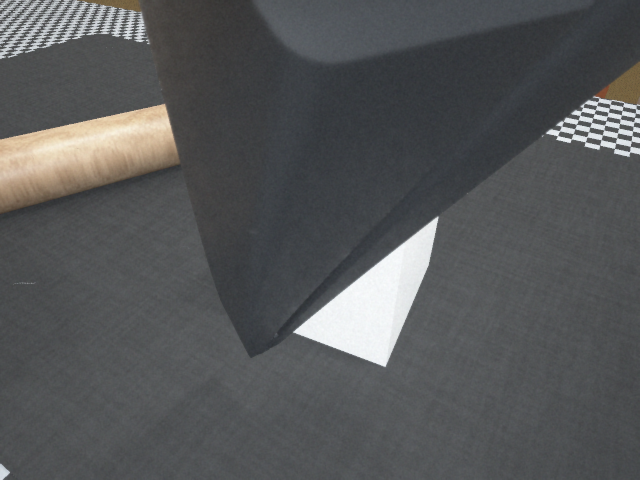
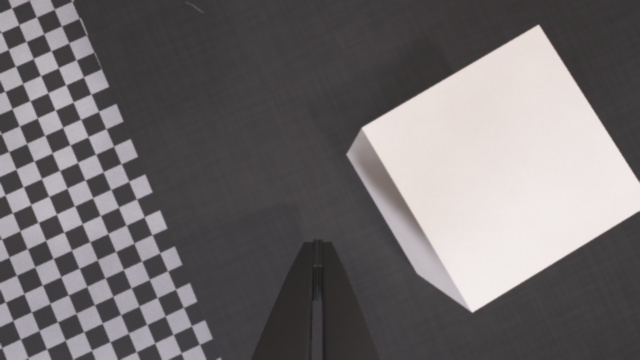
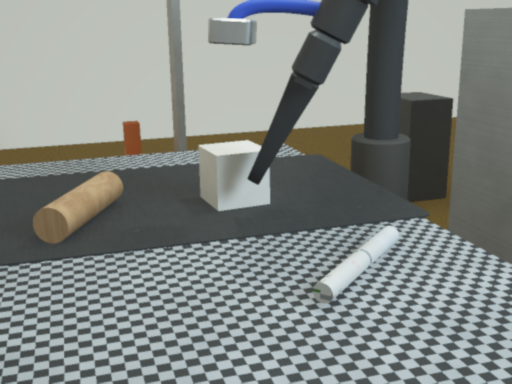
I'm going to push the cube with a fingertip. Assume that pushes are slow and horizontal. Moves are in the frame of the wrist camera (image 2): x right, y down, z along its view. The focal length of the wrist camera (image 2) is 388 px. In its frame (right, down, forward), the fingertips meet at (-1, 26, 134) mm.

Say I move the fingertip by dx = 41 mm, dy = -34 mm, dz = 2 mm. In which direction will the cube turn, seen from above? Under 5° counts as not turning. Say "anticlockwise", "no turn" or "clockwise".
clockwise

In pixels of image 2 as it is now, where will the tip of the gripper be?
(434, 157)
